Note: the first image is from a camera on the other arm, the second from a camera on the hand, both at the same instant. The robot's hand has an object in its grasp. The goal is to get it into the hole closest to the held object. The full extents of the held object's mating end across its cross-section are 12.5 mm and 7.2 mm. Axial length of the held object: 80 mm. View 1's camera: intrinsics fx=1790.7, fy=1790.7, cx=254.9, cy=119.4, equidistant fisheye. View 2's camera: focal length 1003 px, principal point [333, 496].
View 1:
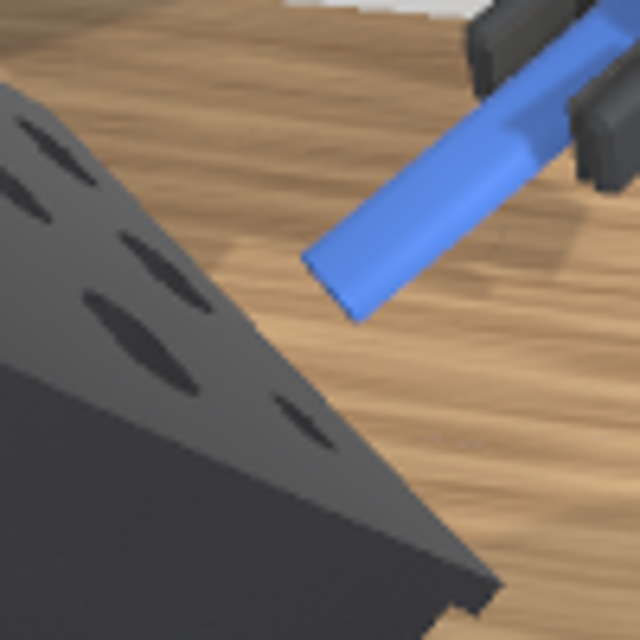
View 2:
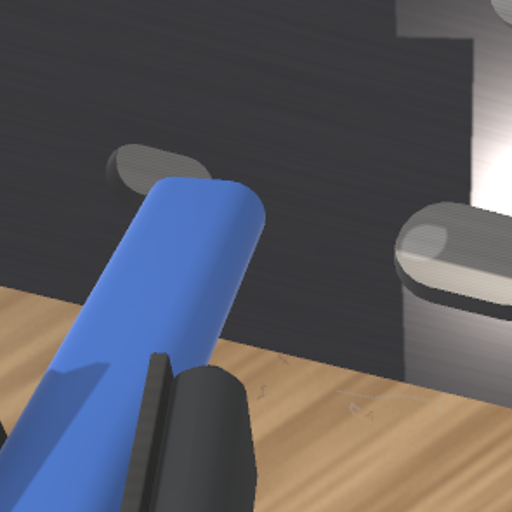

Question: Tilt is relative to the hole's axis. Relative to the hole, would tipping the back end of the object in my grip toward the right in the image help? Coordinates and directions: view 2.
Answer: Yes
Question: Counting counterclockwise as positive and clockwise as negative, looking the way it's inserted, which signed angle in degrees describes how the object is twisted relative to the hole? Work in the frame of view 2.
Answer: 13°
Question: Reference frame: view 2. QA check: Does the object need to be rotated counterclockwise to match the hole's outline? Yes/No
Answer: No
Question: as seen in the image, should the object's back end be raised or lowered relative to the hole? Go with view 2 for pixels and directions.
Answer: it should be raised.
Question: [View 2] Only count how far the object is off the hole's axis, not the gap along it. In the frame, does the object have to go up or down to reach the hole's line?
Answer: It has to go down in the frame.
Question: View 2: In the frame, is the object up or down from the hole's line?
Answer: It's up from the line in the frame.
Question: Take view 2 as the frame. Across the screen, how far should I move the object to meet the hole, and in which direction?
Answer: 8.2 mm to the left
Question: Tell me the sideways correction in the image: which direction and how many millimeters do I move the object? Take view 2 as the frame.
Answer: Left, 8.2 mm
